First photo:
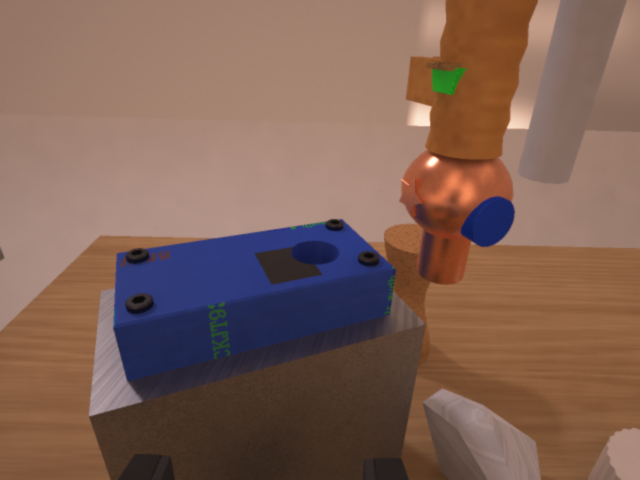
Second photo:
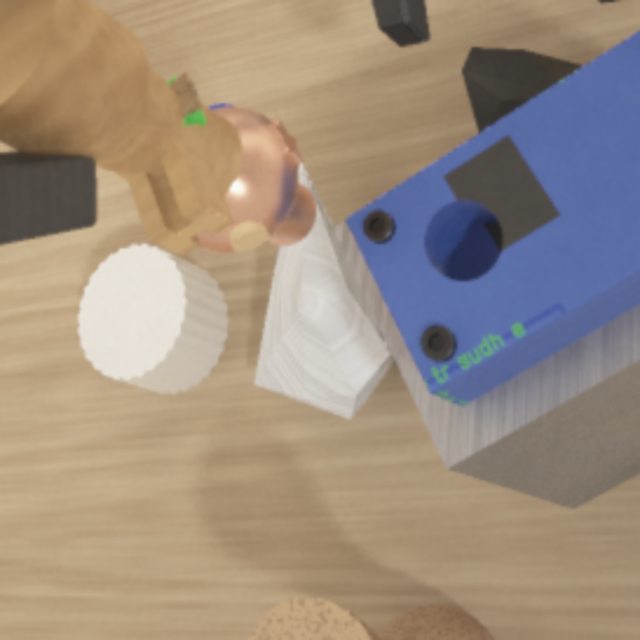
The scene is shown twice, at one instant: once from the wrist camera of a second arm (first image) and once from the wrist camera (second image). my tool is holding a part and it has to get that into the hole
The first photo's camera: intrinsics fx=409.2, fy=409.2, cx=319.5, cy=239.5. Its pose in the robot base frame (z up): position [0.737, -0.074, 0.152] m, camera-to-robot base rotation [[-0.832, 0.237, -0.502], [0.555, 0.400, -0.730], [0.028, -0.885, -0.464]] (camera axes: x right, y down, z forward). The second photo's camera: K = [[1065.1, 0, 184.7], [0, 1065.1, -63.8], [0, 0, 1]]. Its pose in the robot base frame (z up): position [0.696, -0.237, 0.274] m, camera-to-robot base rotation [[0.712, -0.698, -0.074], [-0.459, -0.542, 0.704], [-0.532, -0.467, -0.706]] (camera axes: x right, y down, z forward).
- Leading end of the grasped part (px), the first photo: (439, 272)
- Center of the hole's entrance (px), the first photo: (315, 252)
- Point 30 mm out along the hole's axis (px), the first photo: (317, 147)
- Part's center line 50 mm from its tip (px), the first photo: (477, 68)
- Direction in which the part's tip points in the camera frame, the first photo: [-0.03, 0.89, 0.46]
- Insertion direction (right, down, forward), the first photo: [-0.03, 0.89, 0.46]
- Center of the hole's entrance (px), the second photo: (462, 240)
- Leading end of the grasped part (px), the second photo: (289, 214)
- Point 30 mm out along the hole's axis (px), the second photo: (394, 187)
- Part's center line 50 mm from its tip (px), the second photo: (142, 127)
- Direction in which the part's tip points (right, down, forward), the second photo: [0.53, 0.46, 0.71]
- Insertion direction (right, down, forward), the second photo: [0.53, 0.47, 0.71]
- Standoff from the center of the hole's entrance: 0 mm
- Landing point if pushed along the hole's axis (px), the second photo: (289, 215)
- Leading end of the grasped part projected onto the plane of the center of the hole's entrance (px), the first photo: (439, 273)
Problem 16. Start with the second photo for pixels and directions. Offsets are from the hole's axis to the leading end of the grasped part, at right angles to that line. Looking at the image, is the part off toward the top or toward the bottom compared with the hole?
It's off toward the top of the image.
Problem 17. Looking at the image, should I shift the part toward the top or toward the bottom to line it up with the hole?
Shift it toward the bottom of the image.
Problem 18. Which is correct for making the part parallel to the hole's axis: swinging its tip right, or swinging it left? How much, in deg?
0 deg
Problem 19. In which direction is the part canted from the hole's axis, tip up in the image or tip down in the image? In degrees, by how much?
Up, 1 deg
